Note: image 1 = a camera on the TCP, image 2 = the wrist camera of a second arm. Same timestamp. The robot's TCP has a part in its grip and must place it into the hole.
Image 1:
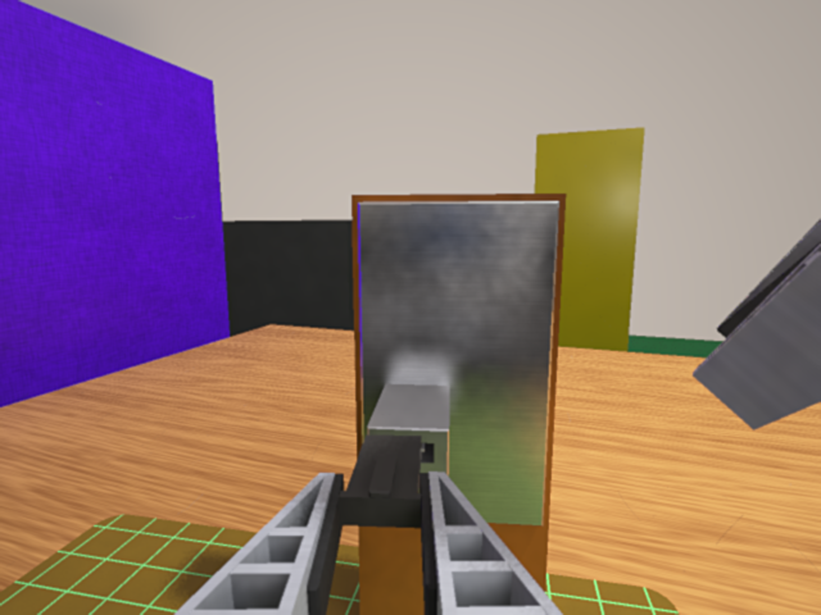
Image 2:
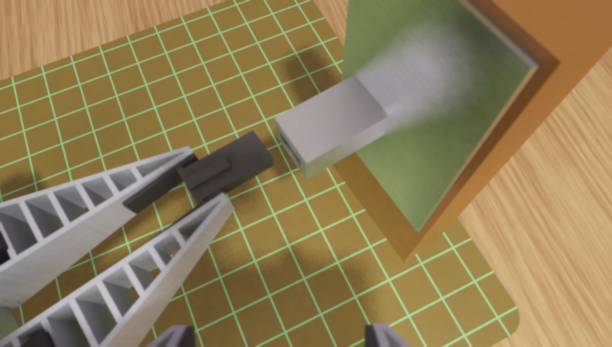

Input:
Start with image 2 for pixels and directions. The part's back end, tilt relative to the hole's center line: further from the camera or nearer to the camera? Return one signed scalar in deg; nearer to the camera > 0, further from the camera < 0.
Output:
2

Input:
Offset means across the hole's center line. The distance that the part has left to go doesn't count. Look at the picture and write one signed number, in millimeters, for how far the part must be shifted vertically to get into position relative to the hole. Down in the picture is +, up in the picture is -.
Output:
+5.0 mm

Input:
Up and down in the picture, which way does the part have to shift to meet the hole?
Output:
Down

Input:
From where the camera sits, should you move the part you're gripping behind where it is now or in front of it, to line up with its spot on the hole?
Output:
Behind

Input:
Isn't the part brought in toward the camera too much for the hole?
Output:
Yes
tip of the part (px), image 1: (393, 444)
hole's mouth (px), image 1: (407, 452)
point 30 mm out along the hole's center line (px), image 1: (393, 525)
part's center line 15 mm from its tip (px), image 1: (387, 476)
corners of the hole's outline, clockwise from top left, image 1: (381, 441), (434, 443), (434, 463), (381, 461)
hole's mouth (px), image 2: (290, 149)
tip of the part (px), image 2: (263, 147)
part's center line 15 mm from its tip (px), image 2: (224, 169)
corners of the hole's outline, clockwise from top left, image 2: (279, 131), (300, 160), (300, 167), (280, 139)
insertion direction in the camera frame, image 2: [0.85, -0.49, 0.21]
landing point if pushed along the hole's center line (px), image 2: (285, 135)
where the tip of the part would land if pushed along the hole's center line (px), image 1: (397, 429)

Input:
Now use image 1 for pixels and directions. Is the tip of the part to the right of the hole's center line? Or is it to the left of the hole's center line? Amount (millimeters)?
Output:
3.8 mm left

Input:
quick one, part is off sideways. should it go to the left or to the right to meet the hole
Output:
to the right
